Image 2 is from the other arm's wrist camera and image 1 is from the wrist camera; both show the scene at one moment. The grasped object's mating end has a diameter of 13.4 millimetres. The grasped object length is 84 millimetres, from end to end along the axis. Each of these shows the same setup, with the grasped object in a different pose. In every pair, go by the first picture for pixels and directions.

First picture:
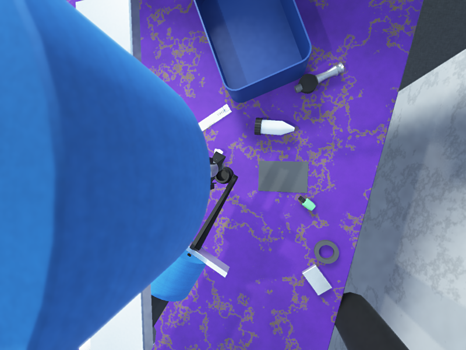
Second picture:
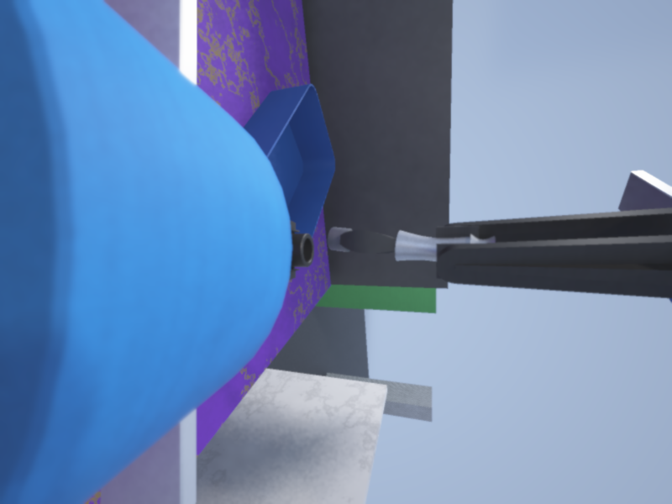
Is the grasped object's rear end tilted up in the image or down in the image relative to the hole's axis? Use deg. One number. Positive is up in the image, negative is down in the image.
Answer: -7

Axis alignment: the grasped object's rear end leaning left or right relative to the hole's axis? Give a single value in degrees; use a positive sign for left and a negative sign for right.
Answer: -3

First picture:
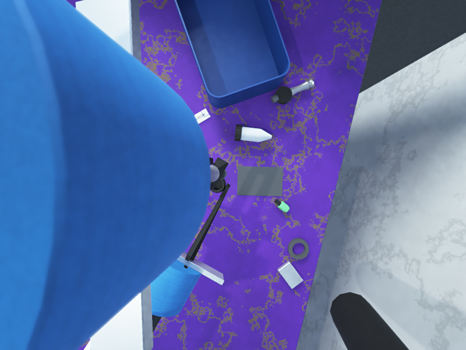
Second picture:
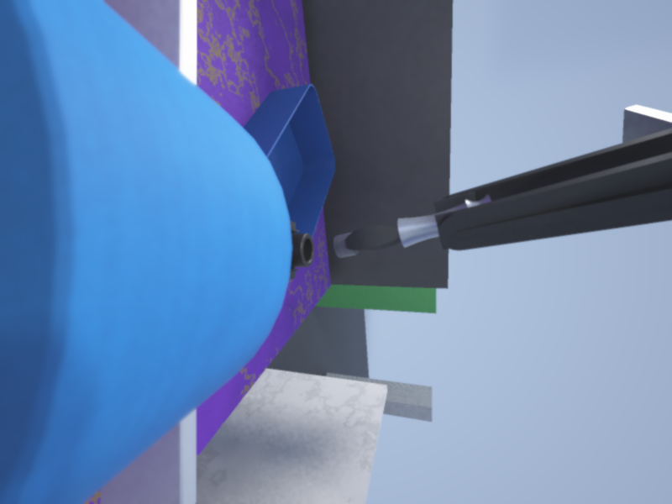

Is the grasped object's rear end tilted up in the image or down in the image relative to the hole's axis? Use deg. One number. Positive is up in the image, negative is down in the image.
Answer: 1

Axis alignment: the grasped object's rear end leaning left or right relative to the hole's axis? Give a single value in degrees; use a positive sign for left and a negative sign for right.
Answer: 13

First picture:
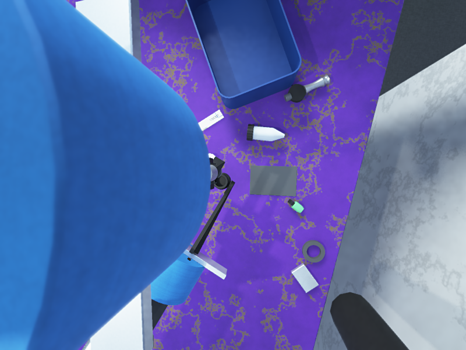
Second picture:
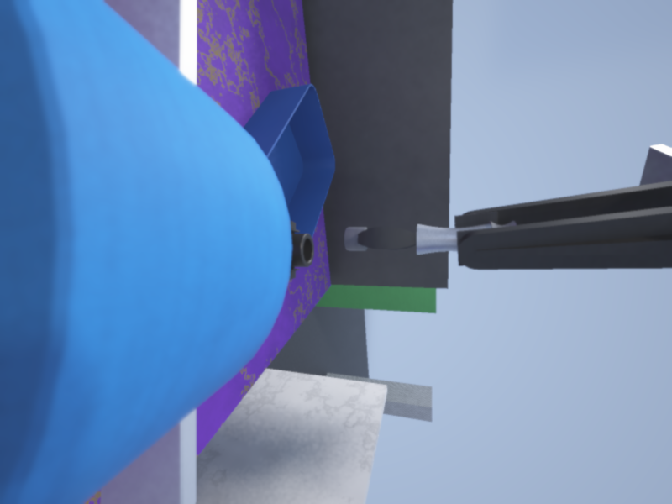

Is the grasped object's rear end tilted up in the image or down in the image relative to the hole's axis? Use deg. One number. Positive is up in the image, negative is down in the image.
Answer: -1

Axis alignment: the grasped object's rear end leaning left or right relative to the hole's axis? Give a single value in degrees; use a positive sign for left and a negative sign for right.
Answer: -1

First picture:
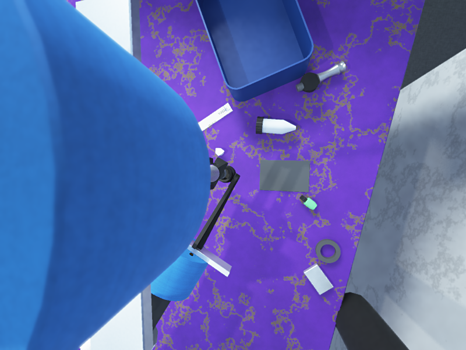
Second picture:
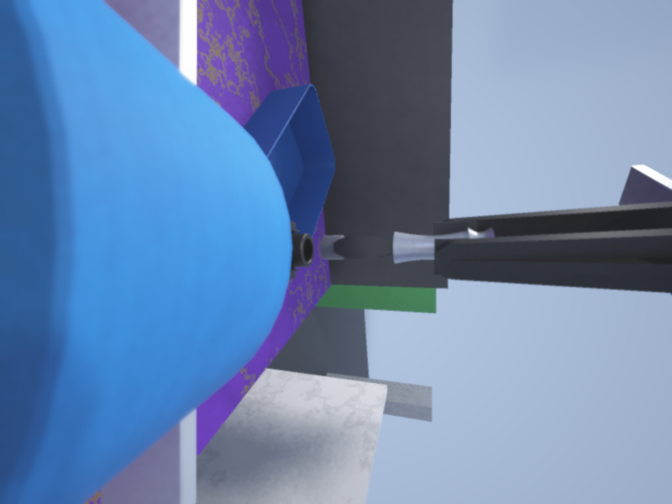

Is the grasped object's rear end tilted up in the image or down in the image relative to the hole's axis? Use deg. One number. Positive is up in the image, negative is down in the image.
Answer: 0

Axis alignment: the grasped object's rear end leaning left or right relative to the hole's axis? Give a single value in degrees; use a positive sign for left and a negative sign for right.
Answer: 0

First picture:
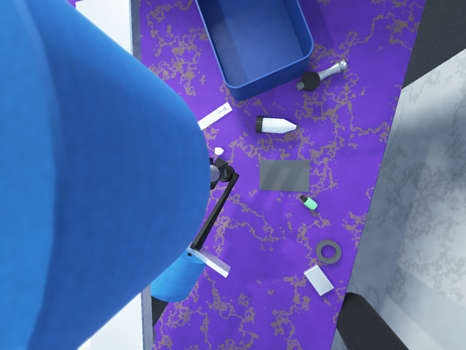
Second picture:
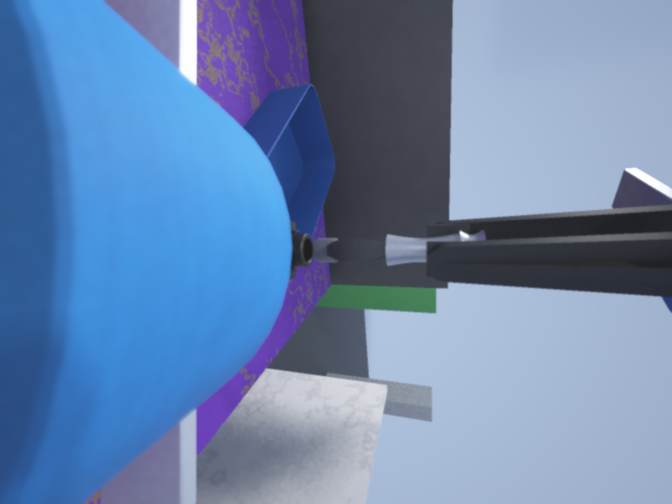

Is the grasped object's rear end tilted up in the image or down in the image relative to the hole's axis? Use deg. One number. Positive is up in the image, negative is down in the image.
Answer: 0

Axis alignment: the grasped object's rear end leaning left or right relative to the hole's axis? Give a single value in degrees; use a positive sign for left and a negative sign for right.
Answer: 0
